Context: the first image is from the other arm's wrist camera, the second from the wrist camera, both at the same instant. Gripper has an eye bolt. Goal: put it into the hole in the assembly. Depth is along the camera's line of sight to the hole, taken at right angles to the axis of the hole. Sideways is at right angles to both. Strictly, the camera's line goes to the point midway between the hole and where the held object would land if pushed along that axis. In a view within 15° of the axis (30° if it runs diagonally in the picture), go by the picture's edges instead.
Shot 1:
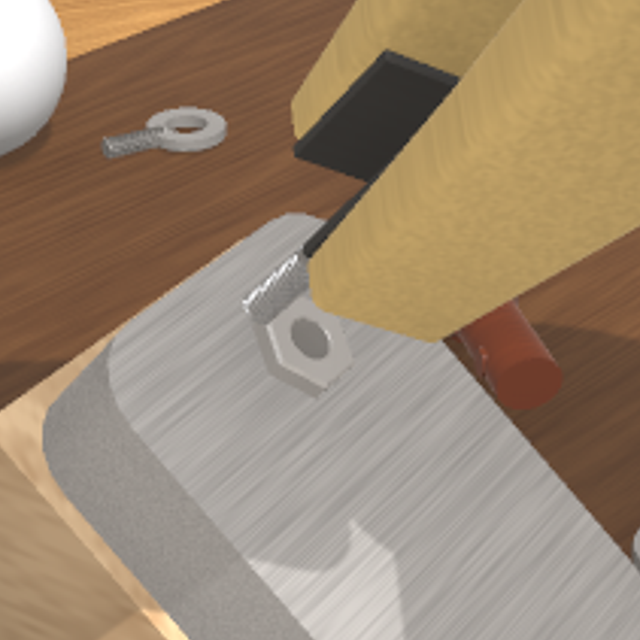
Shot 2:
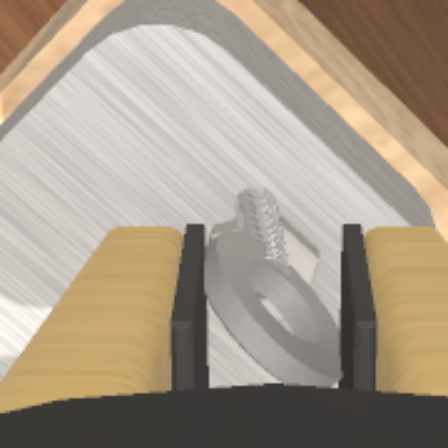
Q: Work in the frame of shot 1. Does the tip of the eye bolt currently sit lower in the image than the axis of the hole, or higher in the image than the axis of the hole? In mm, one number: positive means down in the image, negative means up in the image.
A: -6

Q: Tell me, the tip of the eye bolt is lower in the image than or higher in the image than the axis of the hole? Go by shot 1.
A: Higher

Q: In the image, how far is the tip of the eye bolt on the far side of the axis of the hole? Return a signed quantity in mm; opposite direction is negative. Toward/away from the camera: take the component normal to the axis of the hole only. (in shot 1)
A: -6

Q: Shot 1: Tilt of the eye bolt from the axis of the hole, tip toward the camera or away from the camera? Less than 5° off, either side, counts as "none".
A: Toward

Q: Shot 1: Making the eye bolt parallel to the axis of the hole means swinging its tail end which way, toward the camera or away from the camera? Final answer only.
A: Toward

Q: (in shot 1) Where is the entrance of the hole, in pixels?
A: (311, 338)

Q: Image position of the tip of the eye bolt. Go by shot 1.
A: (255, 310)

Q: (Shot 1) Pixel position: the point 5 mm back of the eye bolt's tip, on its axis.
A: (285, 284)

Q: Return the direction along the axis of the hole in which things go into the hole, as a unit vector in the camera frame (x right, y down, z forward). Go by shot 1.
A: [-0.52, 0.43, 0.74]

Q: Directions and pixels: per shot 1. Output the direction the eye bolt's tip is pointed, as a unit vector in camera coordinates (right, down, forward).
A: [-0.62, 0.49, 0.62]

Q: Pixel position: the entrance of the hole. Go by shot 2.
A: (258, 277)

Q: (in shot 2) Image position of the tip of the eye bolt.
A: (255, 203)

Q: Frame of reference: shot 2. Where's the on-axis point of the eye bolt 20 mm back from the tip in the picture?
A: (277, 331)

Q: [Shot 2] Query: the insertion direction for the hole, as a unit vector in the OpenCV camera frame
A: [0.00, -0.36, 0.93]

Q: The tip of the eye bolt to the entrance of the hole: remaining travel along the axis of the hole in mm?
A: 2 mm

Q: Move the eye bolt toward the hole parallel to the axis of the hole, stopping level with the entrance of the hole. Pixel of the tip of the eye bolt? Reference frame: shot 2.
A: (255, 195)

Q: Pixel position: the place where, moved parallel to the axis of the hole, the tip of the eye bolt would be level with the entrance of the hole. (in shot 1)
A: (245, 321)
